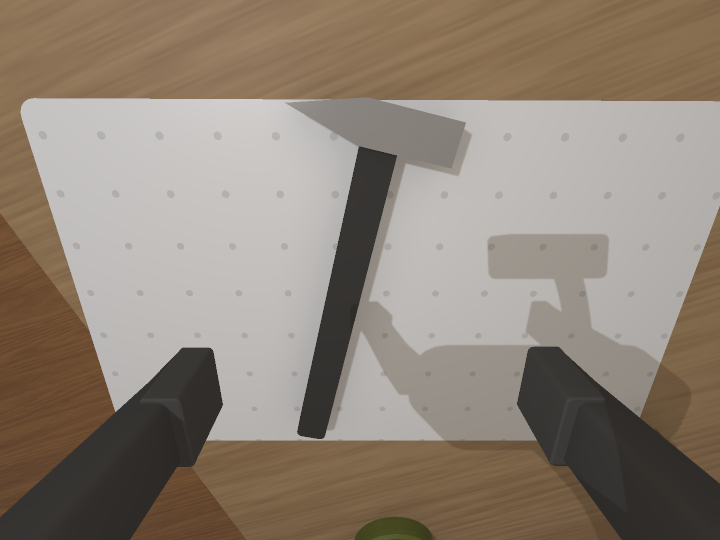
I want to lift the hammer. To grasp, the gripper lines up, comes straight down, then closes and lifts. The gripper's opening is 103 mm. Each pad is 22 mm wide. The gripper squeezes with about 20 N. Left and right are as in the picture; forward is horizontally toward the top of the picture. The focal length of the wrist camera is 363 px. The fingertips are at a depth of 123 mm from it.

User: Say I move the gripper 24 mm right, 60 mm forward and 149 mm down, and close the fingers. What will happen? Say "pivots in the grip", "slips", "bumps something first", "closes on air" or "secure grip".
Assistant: secure grip
